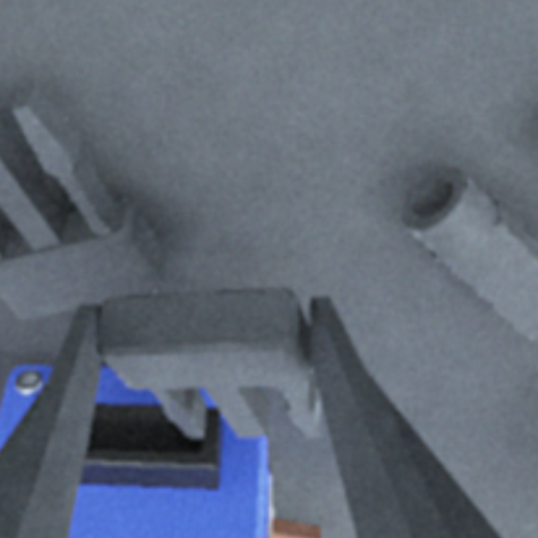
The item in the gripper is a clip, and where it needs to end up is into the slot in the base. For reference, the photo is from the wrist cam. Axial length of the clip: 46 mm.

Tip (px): [254, 419]
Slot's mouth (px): [131, 432]
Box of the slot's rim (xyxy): [56, 412, 206, 454]
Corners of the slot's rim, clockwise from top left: [63, 412], [206, 416], [202, 454], [56, 449]
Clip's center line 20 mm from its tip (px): [230, 381]
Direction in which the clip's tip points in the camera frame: [0.30, 0.43, 0.85]
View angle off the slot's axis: 34 deg
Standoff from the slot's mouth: 4.7 mm
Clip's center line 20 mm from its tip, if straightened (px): [250, 357]
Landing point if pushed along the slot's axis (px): [255, 432]

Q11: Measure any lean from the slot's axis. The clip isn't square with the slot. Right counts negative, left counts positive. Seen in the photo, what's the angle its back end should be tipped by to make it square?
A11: -12°

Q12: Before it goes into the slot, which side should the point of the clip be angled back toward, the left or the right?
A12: It should be angled back toward the left.

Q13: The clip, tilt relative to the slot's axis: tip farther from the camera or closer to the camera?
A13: Farther

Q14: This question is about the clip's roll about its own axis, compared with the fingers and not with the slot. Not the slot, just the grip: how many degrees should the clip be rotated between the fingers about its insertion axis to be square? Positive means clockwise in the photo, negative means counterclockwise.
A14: -6°

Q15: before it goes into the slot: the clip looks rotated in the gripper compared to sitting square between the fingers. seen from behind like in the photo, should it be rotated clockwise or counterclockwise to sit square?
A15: counterclockwise

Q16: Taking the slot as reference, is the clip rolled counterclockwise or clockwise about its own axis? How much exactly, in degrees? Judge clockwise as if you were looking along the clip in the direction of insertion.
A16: 2 deg clockwise

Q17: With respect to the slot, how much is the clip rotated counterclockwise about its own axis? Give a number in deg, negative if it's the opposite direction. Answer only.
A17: -2

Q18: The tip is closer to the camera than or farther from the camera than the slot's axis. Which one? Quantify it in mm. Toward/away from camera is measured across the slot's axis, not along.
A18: 4.4 mm closer
